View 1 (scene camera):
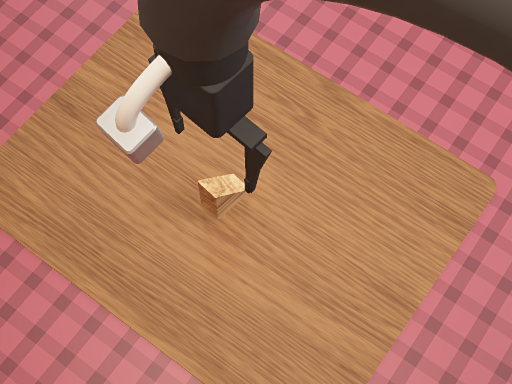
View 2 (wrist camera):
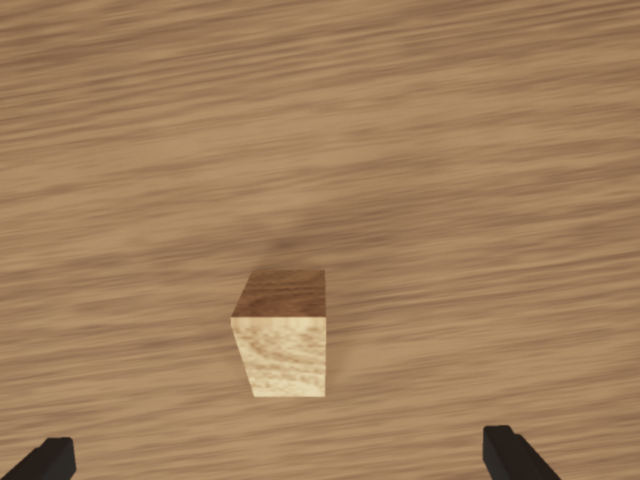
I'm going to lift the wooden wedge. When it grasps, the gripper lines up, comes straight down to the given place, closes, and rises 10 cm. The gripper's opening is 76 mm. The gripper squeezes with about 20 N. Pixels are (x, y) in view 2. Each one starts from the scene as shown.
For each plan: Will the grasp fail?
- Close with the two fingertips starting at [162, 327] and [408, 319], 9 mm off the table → No
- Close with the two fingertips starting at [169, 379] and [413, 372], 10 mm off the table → No
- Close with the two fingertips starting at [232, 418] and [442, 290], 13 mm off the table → Yes
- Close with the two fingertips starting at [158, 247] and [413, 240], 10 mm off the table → Yes
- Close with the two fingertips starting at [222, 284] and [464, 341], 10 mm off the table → No
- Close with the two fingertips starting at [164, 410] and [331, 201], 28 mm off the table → Yes
